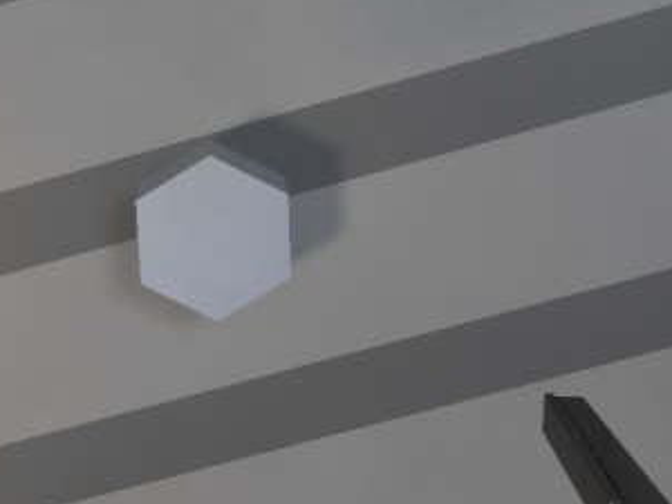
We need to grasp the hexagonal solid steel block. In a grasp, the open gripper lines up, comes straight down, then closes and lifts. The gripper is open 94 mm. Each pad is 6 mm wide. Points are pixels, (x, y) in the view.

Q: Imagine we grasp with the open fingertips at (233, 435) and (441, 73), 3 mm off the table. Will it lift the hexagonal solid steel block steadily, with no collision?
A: No
